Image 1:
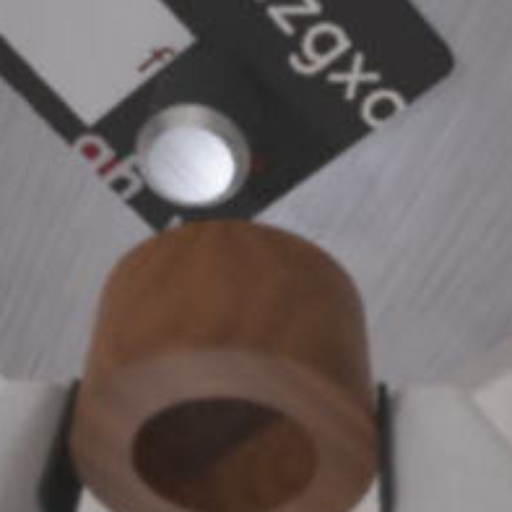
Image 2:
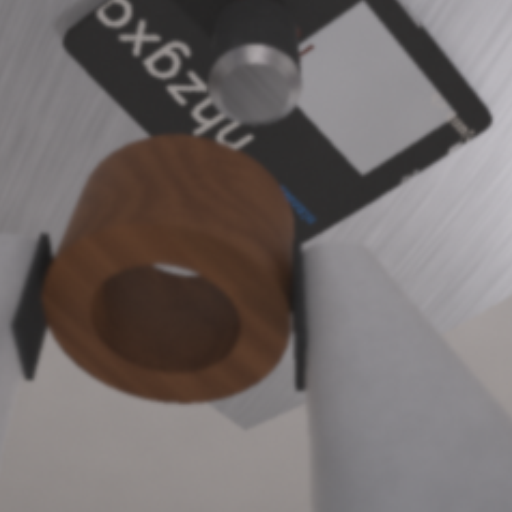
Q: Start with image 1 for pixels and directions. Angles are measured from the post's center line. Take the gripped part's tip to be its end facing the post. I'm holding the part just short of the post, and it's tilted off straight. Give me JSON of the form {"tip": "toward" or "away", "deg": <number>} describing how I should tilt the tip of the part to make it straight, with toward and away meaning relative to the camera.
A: {"tip": "away", "deg": 3}
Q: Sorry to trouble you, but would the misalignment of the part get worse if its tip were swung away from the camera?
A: No
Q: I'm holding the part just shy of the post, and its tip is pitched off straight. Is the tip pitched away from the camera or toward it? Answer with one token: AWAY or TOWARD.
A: TOWARD
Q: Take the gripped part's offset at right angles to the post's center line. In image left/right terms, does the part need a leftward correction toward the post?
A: Yes
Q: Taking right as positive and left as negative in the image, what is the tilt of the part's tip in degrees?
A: -4°
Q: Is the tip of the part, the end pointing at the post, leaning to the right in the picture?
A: No
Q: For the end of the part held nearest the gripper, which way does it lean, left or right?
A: right
